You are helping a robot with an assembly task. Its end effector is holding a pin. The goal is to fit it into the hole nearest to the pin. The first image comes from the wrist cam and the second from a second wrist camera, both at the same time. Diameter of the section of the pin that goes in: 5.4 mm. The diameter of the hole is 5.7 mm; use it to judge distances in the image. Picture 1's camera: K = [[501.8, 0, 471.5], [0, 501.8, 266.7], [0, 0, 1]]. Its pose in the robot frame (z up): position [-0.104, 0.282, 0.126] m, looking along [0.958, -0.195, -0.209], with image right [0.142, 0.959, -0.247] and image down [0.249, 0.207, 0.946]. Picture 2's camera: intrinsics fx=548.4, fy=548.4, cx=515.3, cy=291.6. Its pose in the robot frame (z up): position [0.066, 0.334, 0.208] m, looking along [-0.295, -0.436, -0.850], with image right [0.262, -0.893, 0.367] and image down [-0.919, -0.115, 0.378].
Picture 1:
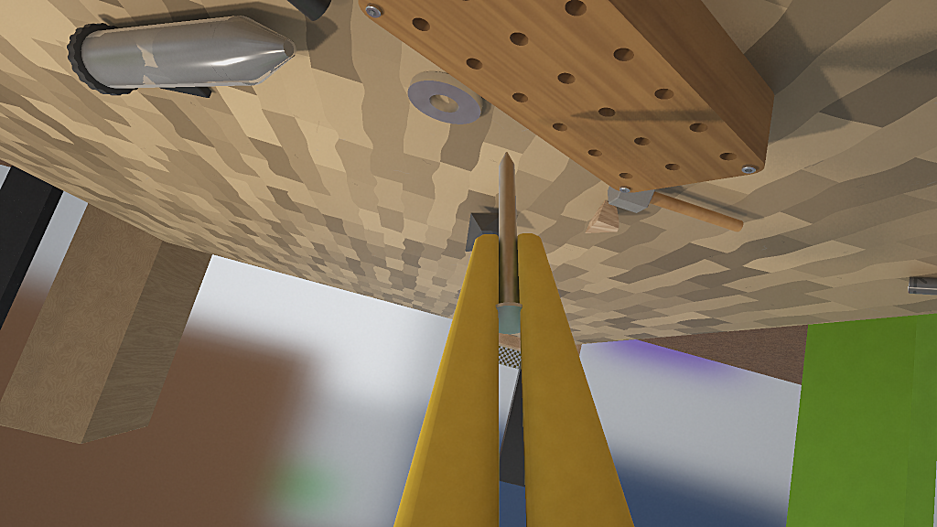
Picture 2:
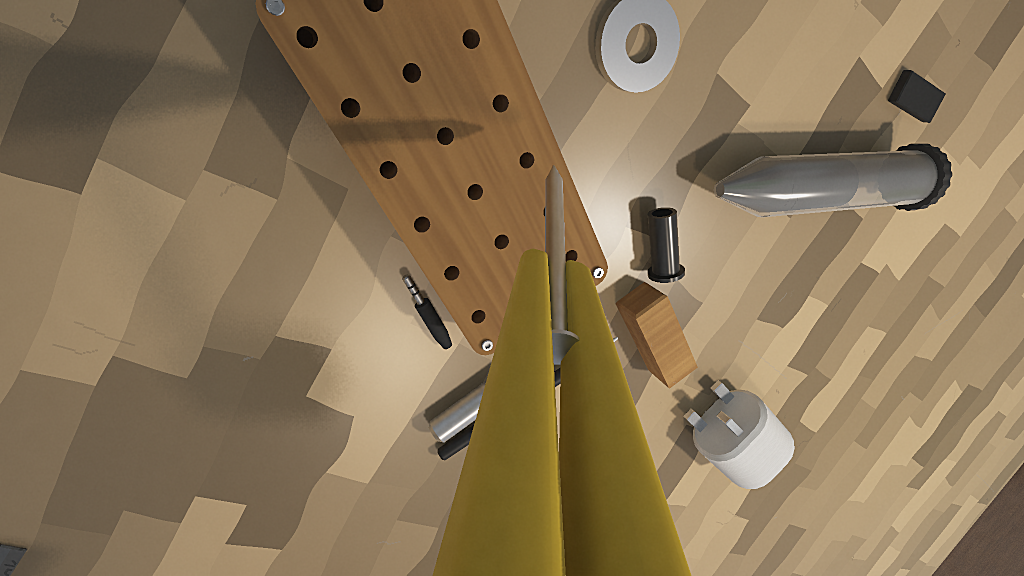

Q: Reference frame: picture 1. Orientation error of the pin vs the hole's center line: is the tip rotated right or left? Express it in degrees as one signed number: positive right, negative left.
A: -9
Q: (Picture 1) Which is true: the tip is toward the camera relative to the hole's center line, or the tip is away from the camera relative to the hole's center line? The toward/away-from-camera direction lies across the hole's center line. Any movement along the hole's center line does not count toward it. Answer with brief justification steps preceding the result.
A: Picture 1: tip at (506,152), hole at (520,97)
Picture 2: tip at (553,166), hole at (526,160)
Let g be the gap along the axis, d the offset away from picture 1's camera, and s the offset to the right in picture 1
s ≈ 0.2 mm
In picture 1 it looks 18.6 mm out along the axis: 0.85 g + 0.52 d = 18.6
In picture 2 it looks -1.8 mm across the axis (down is positive): -1.0 d - 0.03 s = -1.8
Solving: g = 20.8 mm, d = 1.8 mm
Answer: Away
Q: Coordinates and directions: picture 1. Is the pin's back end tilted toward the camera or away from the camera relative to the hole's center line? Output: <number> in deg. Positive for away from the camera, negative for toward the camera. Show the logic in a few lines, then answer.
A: If it were straight, the pin would be seen about 65° from end-on
It's seen about 34° from end-on
Its back end leans 65 - 34 = 31° toward the camera, so its tip points away from the camera
Answer: -31
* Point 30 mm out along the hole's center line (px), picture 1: (500,175)
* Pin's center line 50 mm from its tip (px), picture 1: (508,255)
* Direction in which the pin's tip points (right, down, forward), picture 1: [0.04, -0.73, 0.68]
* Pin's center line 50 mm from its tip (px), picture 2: (555,278)
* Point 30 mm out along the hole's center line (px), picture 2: (564,177)
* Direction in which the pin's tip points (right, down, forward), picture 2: [0.04, -0.73, 0.68]
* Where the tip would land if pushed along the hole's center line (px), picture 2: (528,155)
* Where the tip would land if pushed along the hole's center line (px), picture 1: (520,100)
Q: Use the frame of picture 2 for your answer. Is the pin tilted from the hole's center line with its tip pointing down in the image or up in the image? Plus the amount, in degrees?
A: Up, 31°
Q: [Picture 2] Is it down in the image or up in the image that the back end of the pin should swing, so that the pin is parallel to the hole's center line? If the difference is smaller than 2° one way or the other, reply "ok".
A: Up
